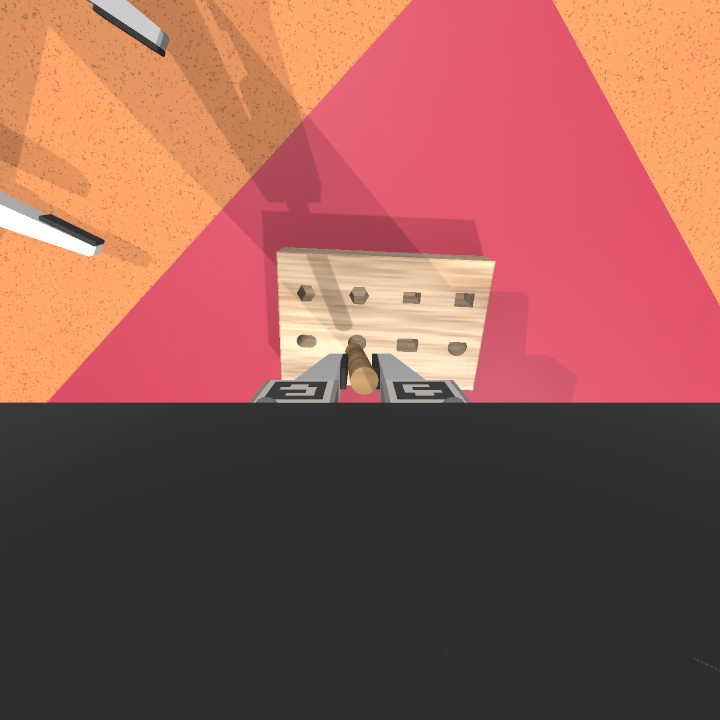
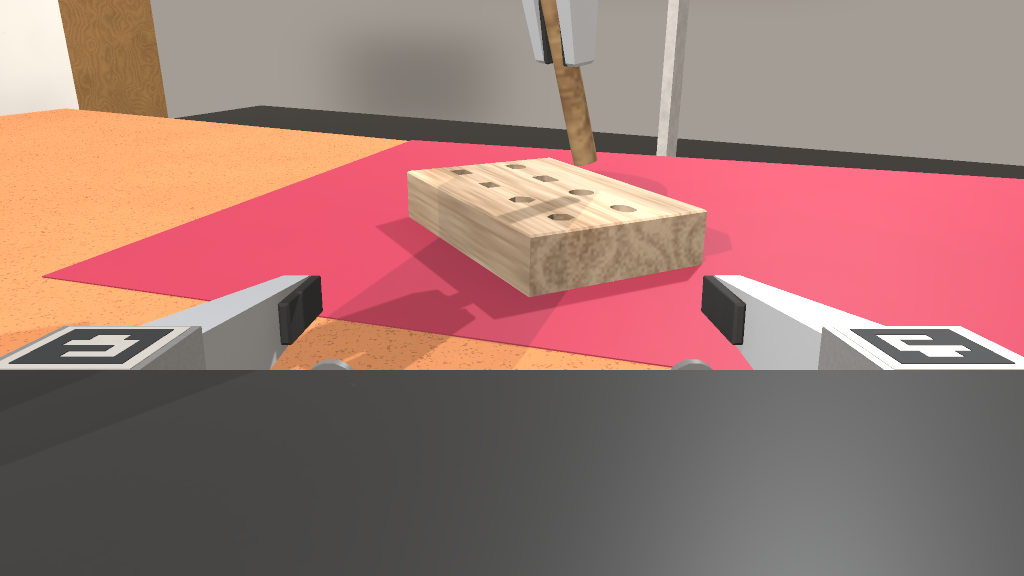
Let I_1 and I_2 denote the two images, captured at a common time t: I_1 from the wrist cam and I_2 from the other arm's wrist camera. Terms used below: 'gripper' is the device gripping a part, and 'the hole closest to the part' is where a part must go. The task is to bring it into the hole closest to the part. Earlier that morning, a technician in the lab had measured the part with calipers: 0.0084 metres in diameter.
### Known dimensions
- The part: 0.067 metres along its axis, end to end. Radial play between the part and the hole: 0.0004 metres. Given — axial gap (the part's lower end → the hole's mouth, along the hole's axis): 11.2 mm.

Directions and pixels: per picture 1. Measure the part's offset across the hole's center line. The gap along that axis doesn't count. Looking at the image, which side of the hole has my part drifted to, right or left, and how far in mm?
Left, 1.3 mm

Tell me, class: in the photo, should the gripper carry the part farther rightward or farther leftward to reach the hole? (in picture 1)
It should carry it farther rightward.

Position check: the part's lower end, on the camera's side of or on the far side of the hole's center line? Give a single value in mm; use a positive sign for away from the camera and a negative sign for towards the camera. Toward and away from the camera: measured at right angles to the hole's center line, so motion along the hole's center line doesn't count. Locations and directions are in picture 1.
0.3

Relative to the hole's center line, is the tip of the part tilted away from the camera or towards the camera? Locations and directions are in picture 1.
away

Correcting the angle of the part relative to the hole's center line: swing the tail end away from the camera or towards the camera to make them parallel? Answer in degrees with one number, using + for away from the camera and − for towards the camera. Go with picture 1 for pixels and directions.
14

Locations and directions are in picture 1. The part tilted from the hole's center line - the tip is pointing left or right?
left

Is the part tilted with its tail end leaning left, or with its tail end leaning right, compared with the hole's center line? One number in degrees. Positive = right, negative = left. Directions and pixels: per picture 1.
3
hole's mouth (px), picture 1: (357, 343)
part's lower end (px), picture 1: (354, 351)
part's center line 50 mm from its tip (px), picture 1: (360, 370)
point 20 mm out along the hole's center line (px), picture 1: (356, 358)
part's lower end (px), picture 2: (585, 161)
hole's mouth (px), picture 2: (581, 192)
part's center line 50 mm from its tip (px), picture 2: (556, 13)
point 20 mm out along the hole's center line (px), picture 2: (583, 135)
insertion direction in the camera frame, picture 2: [-0.01, 0.93, 0.36]
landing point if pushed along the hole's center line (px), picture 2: (584, 193)
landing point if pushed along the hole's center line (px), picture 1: (354, 343)
